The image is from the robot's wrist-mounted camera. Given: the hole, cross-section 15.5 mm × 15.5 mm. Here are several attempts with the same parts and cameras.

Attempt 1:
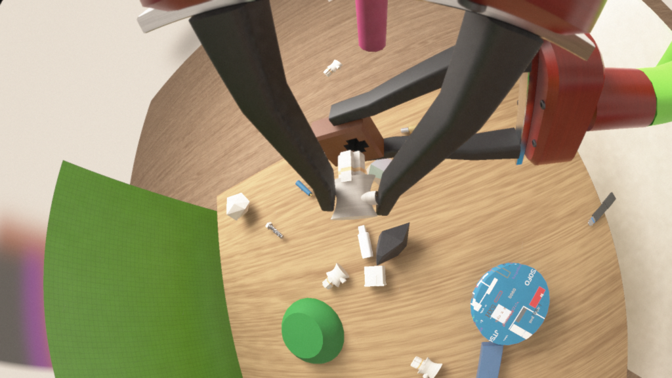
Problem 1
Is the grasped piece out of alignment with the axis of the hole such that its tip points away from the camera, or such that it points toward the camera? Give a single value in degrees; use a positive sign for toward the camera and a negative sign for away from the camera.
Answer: 13
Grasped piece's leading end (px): [351, 155]
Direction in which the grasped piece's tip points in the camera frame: [-0.02, -0.98, 0.22]
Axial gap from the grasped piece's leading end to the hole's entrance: 10 mm

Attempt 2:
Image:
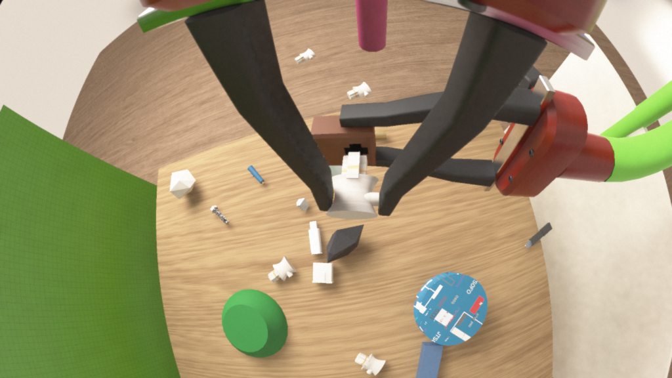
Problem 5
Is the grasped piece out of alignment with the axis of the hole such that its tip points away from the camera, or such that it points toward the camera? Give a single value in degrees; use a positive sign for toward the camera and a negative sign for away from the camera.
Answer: 0
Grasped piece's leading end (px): [355, 158]
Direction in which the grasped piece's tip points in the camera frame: [0.09, -0.90, 0.42]
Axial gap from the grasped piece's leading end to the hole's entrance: 6 mm

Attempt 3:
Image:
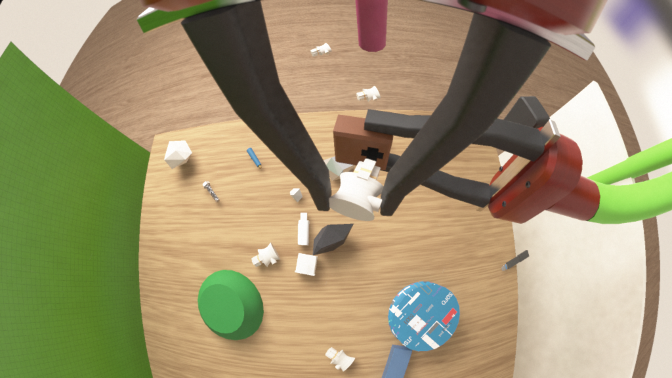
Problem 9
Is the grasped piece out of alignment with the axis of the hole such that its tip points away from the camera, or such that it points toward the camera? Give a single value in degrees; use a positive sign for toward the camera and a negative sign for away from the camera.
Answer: -17
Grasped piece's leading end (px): [369, 168]
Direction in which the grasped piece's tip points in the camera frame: [0.37, -0.68, 0.64]
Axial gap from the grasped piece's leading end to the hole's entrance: 11 mm

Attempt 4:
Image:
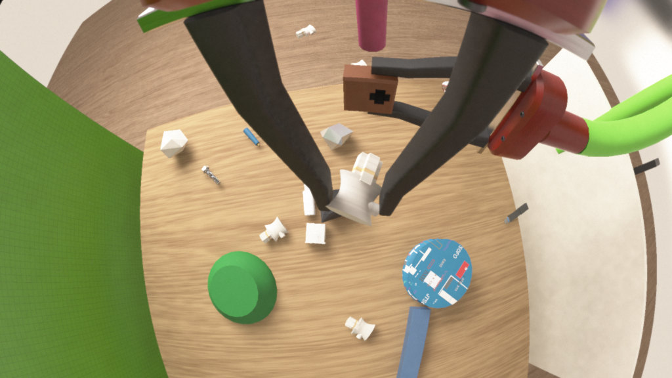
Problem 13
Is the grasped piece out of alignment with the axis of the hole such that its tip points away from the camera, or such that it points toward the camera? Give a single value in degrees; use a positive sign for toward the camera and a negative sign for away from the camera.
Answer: 6
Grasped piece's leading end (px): [370, 158]
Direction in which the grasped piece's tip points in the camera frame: [0.36, -0.90, 0.25]
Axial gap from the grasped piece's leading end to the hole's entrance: 56 mm
